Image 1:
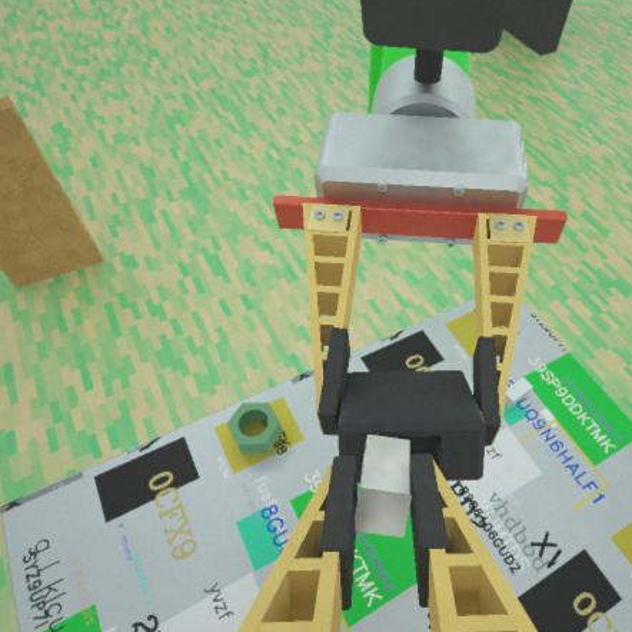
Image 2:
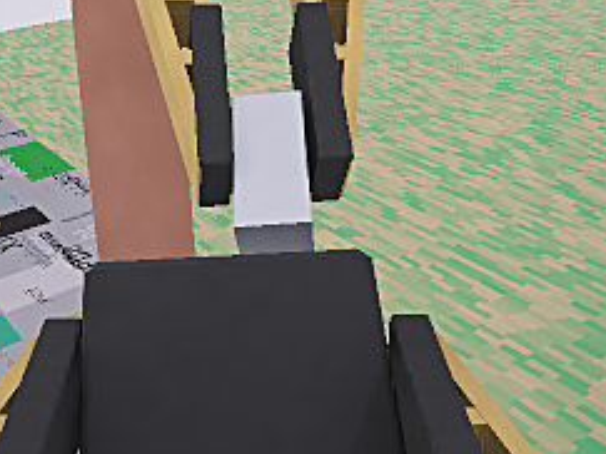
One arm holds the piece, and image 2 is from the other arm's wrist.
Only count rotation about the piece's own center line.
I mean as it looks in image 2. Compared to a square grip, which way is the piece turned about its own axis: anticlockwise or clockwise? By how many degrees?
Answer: 9 deg anticlockwise
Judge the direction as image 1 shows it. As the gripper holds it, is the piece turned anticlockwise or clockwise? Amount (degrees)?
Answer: 9 deg clockwise
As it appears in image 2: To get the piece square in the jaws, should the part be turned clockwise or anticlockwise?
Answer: clockwise
